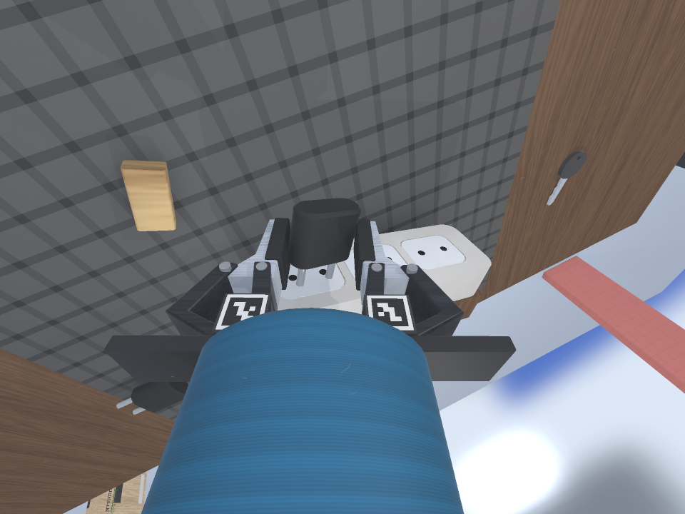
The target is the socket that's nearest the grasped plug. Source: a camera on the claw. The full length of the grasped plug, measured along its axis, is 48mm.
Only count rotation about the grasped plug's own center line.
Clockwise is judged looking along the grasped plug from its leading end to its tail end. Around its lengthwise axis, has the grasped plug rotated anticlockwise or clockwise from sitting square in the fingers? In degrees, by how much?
32° clockwise
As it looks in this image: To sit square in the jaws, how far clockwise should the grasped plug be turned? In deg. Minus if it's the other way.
32
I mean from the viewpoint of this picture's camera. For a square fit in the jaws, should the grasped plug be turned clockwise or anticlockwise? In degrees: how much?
32° clockwise
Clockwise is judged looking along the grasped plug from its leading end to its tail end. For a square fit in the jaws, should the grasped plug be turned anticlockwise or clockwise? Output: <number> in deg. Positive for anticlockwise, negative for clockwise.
32
